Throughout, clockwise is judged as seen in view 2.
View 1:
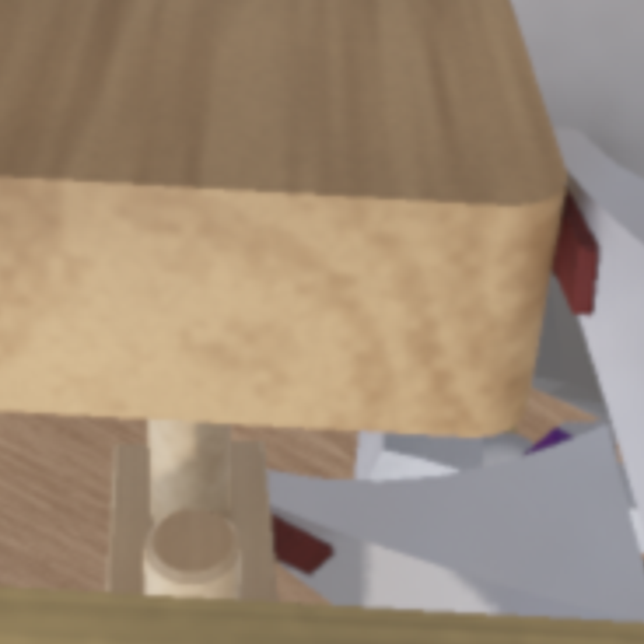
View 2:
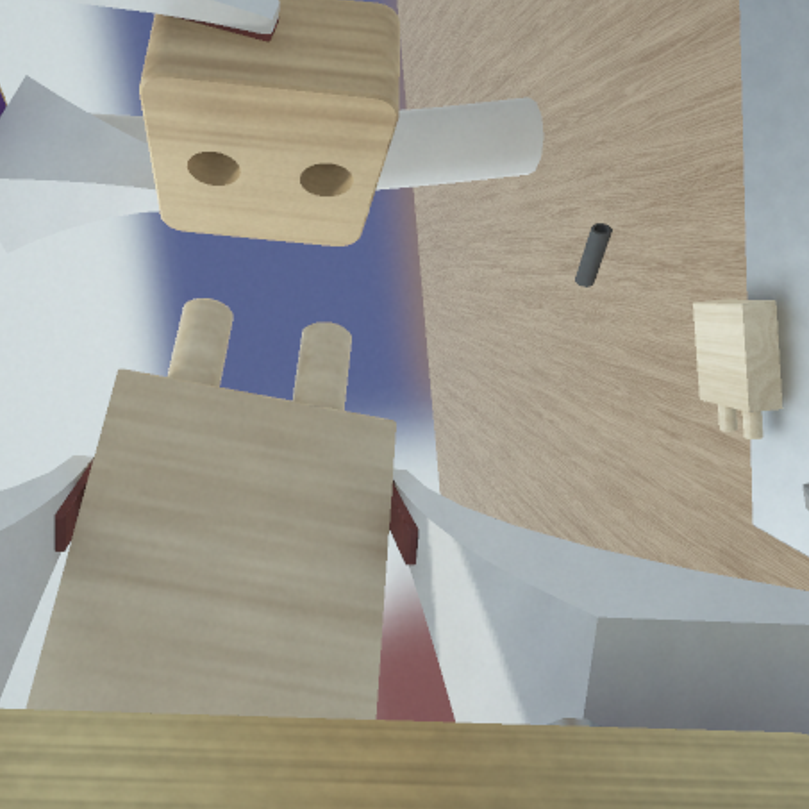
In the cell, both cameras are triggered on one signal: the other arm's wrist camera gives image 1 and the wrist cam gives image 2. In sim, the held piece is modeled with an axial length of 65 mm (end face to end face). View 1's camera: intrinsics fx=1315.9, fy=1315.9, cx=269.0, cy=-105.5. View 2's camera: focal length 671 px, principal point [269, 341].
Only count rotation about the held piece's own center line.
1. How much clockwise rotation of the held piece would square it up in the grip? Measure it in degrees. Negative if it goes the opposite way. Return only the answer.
-5
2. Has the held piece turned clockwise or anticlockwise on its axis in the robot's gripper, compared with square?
Clockwise
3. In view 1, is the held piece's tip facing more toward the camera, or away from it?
Toward
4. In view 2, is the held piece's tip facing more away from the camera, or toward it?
Away
